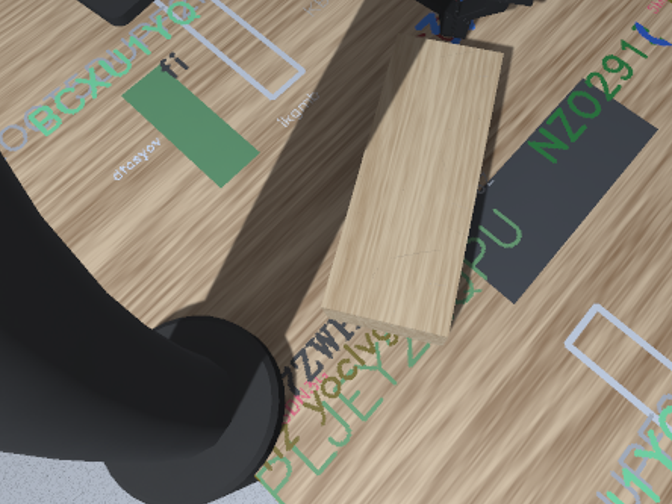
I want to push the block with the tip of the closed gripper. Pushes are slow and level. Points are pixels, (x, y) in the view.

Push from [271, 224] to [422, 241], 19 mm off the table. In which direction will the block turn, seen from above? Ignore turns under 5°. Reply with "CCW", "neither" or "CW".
CCW
